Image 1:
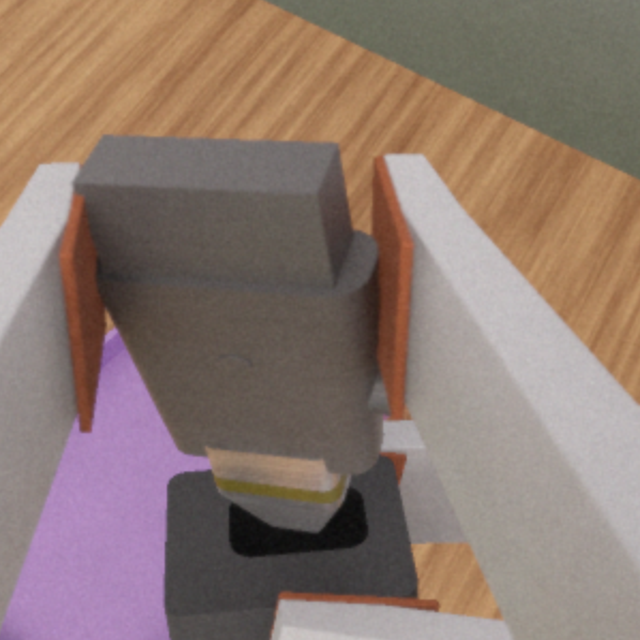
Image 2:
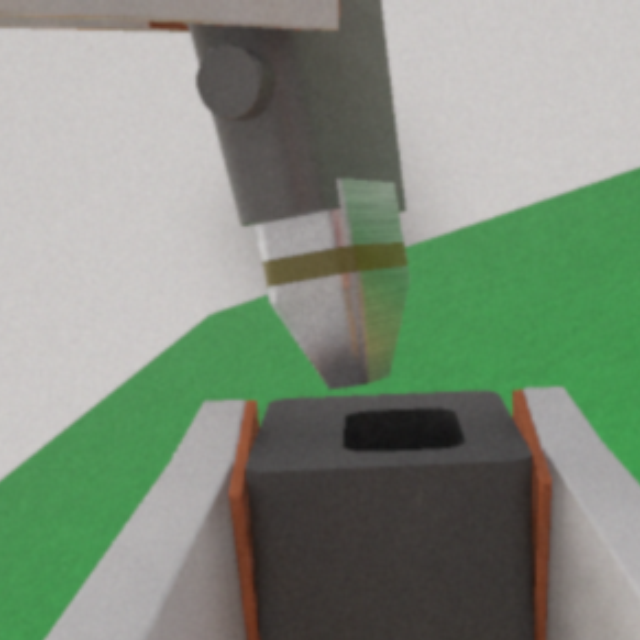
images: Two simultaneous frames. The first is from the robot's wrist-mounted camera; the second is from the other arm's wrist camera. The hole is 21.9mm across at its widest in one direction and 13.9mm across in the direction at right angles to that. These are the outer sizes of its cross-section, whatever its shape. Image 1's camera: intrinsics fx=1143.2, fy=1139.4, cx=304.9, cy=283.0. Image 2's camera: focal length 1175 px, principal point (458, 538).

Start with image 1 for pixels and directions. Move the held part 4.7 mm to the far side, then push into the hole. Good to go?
No. Swing the held part's tail end 7° right and 8° to the far side, pivoting on its leading end. Roll it 21° counterclockwise, as seen from its tail end. Then make that move, and slide it straight in.

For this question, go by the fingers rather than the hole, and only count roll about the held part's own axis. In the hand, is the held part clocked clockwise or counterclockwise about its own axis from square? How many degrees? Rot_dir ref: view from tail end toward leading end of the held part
Clockwise, 20°
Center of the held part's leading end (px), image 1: (298, 516)
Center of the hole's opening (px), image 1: (297, 520)
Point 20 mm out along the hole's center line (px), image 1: (290, 425)
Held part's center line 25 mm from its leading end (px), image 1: (269, 409)
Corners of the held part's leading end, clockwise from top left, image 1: (276, 499), (329, 506), (320, 533), (267, 525)
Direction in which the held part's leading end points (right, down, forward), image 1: [0.16, 0.73, 0.66]
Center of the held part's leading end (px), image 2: (360, 382)
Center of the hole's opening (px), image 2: (402, 428)
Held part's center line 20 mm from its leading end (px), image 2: (328, 207)
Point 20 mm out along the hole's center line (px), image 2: (395, 255)
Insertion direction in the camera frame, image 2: [0.03, 0.95, 0.32]
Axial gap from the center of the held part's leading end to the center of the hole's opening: 5.7 mm
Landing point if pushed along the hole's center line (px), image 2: (362, 430)
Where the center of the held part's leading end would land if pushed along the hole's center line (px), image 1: (300, 542)
